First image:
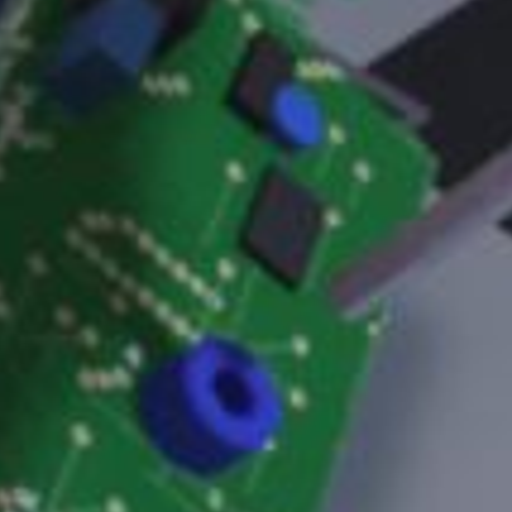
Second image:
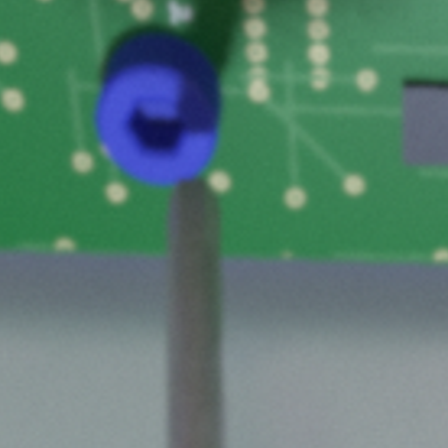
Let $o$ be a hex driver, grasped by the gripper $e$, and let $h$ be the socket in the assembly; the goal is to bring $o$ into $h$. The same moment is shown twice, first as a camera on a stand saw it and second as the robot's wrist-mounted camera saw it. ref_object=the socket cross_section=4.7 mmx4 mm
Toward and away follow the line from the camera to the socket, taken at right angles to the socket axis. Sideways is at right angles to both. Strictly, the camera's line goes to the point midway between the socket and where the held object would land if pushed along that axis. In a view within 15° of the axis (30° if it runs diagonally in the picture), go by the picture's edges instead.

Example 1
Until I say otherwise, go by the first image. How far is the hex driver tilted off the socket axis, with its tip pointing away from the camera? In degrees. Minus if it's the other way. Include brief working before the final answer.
If it were straight, the hex driver would be seen about 52° from end-on
It's seen about 58° from end-on
Its tail end leans 58 - 52 = 6° away from the camera, so its tip points towards the camera
Final answer: -6

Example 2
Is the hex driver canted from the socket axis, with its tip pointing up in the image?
No

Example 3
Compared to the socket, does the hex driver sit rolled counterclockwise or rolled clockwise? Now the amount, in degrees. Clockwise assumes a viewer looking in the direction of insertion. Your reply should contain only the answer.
Counterclockwise, 2 degrees

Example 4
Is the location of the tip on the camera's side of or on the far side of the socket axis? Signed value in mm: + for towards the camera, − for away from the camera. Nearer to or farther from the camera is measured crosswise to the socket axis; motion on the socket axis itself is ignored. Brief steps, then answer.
The first image: tip at [340, 301], socket at [236, 390]
The second image: tip at [193, 197], socket at [156, 128]
Let g be the gap along the axis, d the offset away from the first image's camera, and s the offset downward in the first image
s ≈ -1.5 mm
In the first image it looks 10.4 mm out along the axis: 0.77 g + 0.64 d = 10.4
In the second image it looks 3.9 mm across the axis (right is positive): 0.99 d - 0.14 s = 3.9
Solving: g = 10.4 mm, d = 3.7 mm
Final answer: -3.7

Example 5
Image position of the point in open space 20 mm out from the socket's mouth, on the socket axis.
[410, 279]

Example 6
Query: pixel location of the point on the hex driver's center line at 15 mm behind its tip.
[477, 203]

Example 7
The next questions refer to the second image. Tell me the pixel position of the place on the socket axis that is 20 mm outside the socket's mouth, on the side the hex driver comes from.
[127, 257]

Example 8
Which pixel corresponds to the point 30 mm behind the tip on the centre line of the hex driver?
[196, 418]

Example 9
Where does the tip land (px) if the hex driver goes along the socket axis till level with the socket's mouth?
[206, 132]

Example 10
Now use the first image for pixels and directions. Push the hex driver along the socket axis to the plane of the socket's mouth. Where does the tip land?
[251, 358]
